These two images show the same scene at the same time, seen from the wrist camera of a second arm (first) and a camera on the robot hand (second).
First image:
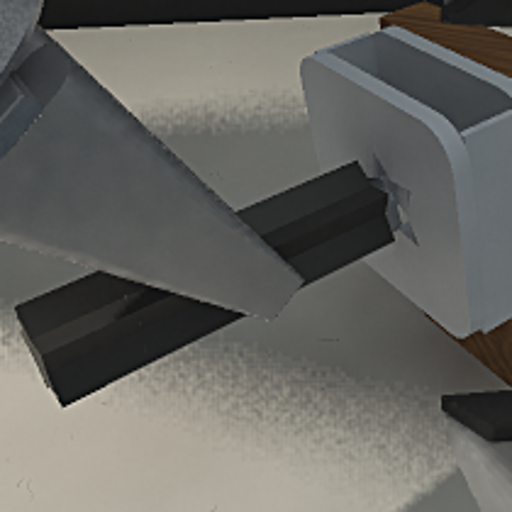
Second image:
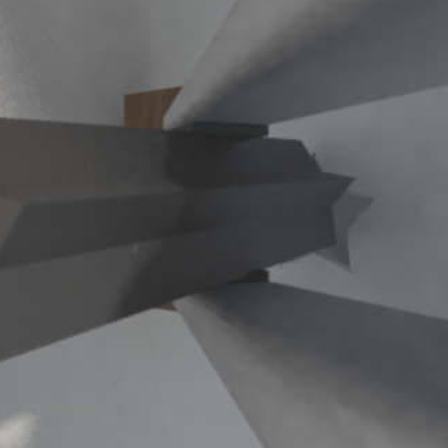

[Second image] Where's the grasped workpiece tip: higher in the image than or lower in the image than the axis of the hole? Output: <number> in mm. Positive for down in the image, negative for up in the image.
-6.2
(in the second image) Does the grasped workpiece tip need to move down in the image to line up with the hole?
Yes
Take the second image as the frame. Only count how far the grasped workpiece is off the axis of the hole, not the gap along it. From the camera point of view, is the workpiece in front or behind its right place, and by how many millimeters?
Behind, 1.3 mm
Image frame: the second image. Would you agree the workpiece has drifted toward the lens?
No
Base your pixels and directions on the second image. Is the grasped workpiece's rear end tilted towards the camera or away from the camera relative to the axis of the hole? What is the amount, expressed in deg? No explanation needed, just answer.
2 degrees towards
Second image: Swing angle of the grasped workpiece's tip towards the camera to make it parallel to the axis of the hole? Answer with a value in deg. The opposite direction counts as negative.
2
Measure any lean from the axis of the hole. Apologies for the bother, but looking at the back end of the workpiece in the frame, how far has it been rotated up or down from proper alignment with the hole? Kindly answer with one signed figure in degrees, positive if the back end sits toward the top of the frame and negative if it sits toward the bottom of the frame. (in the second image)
-3°
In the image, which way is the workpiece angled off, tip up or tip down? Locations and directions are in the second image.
Tip up
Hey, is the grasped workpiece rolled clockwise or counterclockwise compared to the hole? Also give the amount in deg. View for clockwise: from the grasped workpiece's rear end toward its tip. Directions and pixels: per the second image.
0 degrees
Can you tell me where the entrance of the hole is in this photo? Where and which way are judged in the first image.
(389, 201)
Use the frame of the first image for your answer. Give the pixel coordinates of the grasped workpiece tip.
(370, 203)
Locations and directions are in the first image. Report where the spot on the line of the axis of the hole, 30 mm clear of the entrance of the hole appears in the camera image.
(316, 236)
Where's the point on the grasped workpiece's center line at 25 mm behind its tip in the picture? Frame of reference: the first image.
(311, 230)
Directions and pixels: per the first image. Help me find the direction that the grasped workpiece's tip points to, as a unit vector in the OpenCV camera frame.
[0.76, -0.38, 0.53]
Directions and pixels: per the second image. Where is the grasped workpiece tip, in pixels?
(302, 196)
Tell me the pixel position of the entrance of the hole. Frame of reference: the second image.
(314, 217)
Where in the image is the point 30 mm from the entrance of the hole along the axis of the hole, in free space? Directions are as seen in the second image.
(266, 221)
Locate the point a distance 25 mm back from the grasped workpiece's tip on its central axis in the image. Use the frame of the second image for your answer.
(265, 201)
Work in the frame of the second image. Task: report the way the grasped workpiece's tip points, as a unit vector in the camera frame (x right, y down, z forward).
[0.56, -0.05, 0.83]
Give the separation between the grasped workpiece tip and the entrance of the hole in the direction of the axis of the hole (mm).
4.4
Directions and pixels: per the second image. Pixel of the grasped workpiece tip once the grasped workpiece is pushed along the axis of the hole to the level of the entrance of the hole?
(309, 196)
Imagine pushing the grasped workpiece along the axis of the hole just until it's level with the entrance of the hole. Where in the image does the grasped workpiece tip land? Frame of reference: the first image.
(380, 198)
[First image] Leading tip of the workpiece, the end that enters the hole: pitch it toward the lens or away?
Toward the lens
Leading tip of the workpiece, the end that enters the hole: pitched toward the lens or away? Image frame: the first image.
Away
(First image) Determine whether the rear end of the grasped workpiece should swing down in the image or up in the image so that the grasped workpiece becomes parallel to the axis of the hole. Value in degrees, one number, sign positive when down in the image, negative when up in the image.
0
